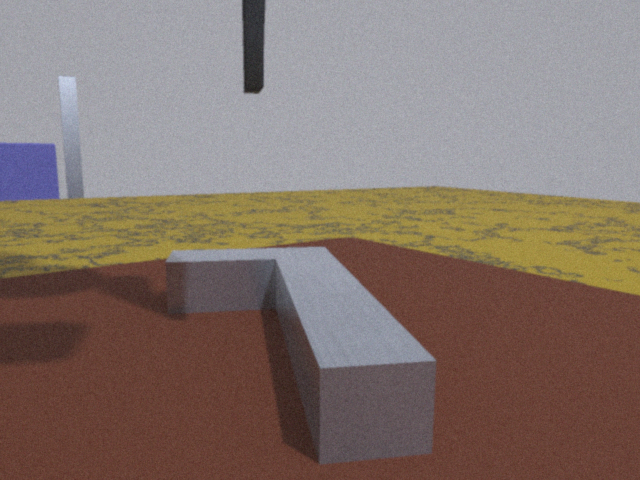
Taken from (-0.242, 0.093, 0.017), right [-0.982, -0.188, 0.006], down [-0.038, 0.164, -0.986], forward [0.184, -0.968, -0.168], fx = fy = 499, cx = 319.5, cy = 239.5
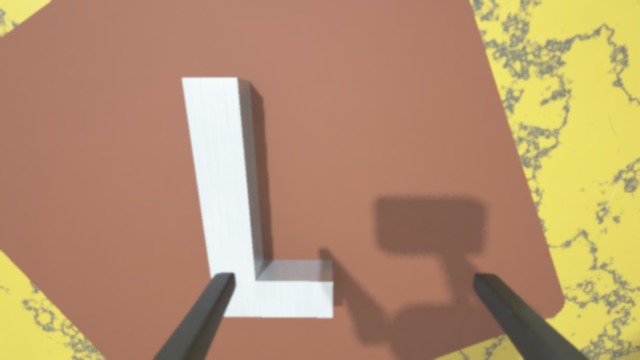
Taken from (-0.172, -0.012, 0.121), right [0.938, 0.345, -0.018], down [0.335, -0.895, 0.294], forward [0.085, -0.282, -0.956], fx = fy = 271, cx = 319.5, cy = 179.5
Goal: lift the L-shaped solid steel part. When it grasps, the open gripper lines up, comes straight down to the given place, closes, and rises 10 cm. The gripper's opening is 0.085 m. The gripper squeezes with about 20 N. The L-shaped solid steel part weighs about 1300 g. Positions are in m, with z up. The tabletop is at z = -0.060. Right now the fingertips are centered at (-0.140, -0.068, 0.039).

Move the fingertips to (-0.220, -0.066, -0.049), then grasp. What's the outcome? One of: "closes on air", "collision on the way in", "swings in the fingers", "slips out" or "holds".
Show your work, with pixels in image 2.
Open fingertips: (161, 152) and (292, 151)
Their height above the table: 0.011 m
Way in: clear.
The fingers overlap it by 0.015 m from their tips.
Width at the pads: 0.029 m
Once gripped, the pads press on it head-on.
Weight: about 1300 g
Center of mass: (249, 227), 0.053 m horizontally from the middle of where it's gripped
That's more twist than the pads can resist.
Answer: swings in the fingers

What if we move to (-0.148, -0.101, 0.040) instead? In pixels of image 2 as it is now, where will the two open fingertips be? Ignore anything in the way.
(194, 344) and (414, 346)

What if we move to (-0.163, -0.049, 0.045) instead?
(176, 223) and (449, 223)

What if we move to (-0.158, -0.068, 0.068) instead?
(134, 333) and (472, 335)
